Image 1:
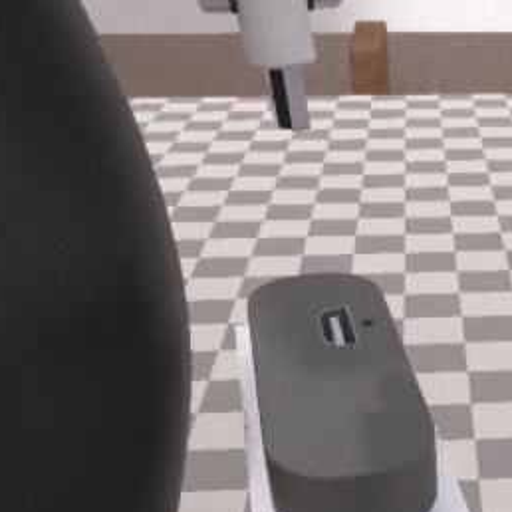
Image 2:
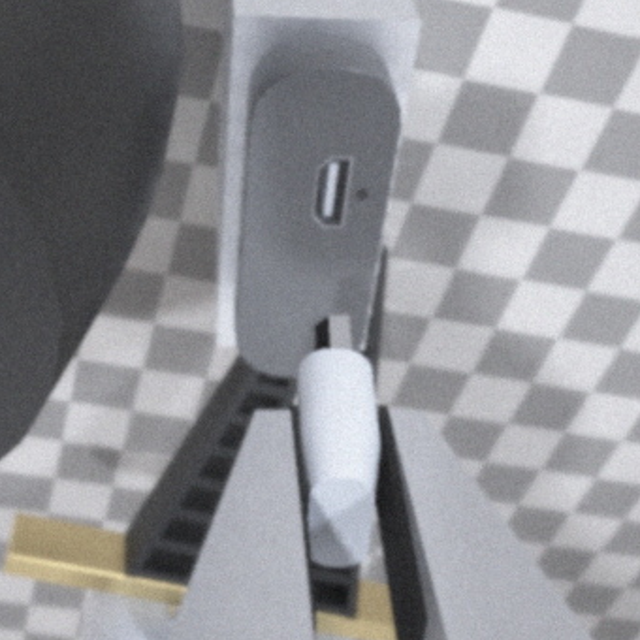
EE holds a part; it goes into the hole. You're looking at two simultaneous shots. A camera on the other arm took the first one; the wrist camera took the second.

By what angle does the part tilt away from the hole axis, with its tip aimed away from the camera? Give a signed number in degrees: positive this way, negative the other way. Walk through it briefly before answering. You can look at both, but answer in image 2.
If it were straight, the part would be seen about 48° from end-on
It's seen about 44° from end-on
Its tail end leans 48 - 44 = 4° nearer to the camera, so its tip points further from the camera
Answer: 4
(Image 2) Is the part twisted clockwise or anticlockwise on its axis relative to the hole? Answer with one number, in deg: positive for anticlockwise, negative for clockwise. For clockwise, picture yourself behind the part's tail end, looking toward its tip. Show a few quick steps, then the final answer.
Across its tip, its midline runs from (312, 351) to (345, 352)
Matched to the hole, that would run from (312, 350) to (345, 353)
So it's rolled about 2° anticlockwise
Answer: 2
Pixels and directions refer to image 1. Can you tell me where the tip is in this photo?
(290, 121)
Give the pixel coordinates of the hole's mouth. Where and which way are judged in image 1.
(336, 326)
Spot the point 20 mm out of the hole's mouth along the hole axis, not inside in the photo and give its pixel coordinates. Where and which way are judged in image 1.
(325, 215)
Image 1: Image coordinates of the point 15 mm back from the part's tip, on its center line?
(271, 14)
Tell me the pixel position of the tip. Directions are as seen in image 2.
(328, 352)
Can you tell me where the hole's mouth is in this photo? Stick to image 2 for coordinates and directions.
(331, 192)
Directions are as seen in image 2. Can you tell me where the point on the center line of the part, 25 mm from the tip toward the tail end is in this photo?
(338, 510)
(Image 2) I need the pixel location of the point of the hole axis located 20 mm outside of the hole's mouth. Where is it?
(344, 273)
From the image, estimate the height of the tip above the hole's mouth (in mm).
35.3 mm
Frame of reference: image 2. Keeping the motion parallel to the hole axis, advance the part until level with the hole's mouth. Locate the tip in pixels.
(308, 194)
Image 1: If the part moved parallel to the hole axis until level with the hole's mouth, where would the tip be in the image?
(314, 330)
